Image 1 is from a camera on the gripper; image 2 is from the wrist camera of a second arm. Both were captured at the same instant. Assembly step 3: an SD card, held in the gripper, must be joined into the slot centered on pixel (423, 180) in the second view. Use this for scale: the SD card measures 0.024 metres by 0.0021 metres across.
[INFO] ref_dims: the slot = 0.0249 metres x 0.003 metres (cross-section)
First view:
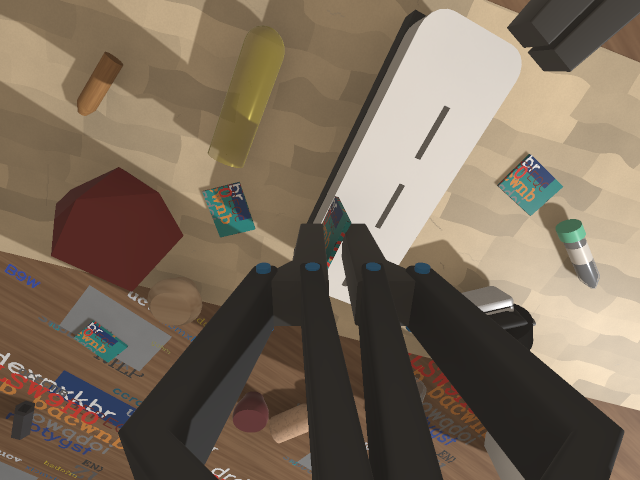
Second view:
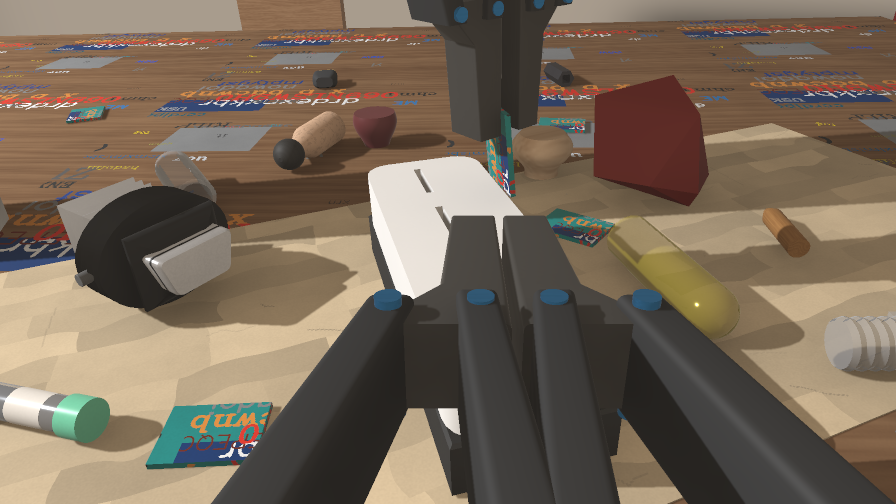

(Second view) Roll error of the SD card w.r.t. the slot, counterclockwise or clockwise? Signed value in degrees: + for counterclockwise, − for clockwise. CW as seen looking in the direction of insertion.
2
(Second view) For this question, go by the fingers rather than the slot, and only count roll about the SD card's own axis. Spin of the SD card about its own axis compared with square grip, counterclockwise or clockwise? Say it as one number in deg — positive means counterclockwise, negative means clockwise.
-23
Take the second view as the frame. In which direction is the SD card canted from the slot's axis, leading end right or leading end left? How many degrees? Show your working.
Leading end at x=501, y=184
10 mm back along its center line: x=499, y=161
If it were straight, that would be at x=502, y=160
The difference has a component of 2.2 px left
At about 2.63 px/mm, that's 2.2 / 2.63 = 0.8 mm
Its tail end leans asin(0.8 / 10) = 5° that way, so its leading end points right
=> right, 5 deg
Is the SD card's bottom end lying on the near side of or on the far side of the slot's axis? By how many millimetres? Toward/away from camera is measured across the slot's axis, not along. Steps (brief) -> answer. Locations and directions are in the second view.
The second view: leading end at x=501, y=184, slot at x=423, y=180
The first view: leading end at x=326, y=217, slot at x=354, y=268
Let g be the gap along the axis, d the offset away from the second view's camera, and s the offset to the right in the second view
s ≈ 31.3 mm
In the second view it looks -3.4 mm out along the axis: 0.92 g + 0.39 d - 0.03 s = -3.4
In the first view it looks -7.1 mm across the axis (right is positive): -0.82 d - 0.58 s = -7.1
Solving: g = 3.0 mm, d = -13.5 mm
=> near side, 13.5 mm
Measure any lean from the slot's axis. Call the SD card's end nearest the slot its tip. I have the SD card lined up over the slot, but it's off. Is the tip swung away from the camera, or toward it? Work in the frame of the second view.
Away from the camera.
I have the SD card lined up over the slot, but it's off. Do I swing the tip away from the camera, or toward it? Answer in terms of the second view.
Toward the camera.
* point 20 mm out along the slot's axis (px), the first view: x=359, y=288
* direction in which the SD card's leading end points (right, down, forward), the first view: [-0.08, -0.44, 0.89]
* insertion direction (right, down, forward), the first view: [0.00, -0.42, 0.91]
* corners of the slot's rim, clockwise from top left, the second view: x=413, y=169, x=420, y=168, x=434, y=191, x=426, y=192
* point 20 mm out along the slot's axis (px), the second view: x=420, y=133
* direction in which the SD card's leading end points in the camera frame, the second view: [0.11, 0.85, 0.52]
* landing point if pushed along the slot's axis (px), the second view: x=501, y=191
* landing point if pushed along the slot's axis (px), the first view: x=326, y=215
